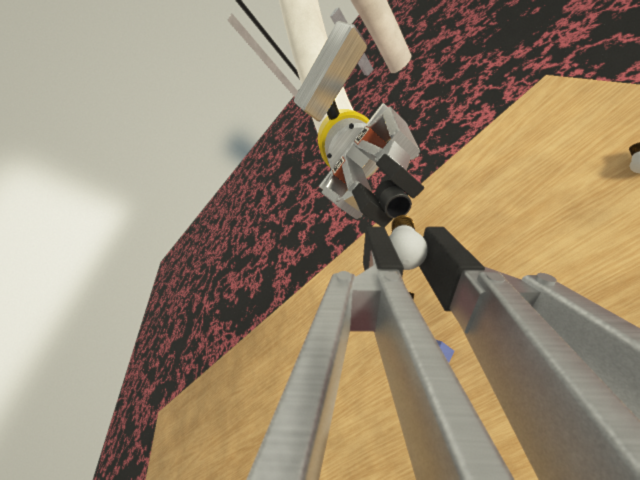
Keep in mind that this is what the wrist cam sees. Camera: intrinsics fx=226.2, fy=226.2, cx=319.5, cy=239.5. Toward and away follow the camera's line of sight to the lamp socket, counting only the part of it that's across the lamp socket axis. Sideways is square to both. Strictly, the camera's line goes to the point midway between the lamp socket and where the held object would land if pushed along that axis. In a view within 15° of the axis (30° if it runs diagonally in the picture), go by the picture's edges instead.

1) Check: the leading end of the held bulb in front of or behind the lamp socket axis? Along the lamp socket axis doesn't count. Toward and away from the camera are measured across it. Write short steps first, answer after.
Leading end at (402, 224), lamp socket at (398, 207)
Gap along the axis ≈ 13.1 mm
Pushed straight in, it lands at (395, 213)
Its miss has a component of 3.1 px away from the viewer
Scale that way ≈ 1.38 px/mm
Offset = 3.1 / 1.38 = 2.2 mm
So: Behind

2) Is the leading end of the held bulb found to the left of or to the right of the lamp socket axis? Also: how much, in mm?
3.6 mm left

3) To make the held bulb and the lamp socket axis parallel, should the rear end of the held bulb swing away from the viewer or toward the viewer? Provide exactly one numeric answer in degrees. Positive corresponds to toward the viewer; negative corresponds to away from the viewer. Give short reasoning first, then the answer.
Leading end at (402, 224)
30 mm back along its center line: (405, 256)
If it were straight, that would be at (425, 257)
The difference has a component of 9.0 px toward the viewer
At about 1.62 px/mm, that's 9.0 / 1.62 = 5.6 mm
Its rear end leans asin(5.6 / 30) = 11° that way, so its leading end points away from the viewer
So: -11

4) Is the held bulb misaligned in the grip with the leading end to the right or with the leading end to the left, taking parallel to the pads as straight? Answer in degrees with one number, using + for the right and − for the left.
12

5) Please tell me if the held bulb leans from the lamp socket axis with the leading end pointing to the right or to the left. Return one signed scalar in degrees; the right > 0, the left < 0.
13

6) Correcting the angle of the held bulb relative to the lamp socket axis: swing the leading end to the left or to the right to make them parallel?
Left
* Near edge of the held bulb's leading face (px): (397, 216)
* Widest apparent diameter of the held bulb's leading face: 22 px
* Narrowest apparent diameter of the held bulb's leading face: 18 px
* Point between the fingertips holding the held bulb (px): (401, 246)
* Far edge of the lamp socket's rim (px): (403, 214)
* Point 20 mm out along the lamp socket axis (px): (411, 223)
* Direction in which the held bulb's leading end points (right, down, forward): [0.24, -0.55, 0.80]
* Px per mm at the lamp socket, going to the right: 1.8
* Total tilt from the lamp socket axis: 17 deg
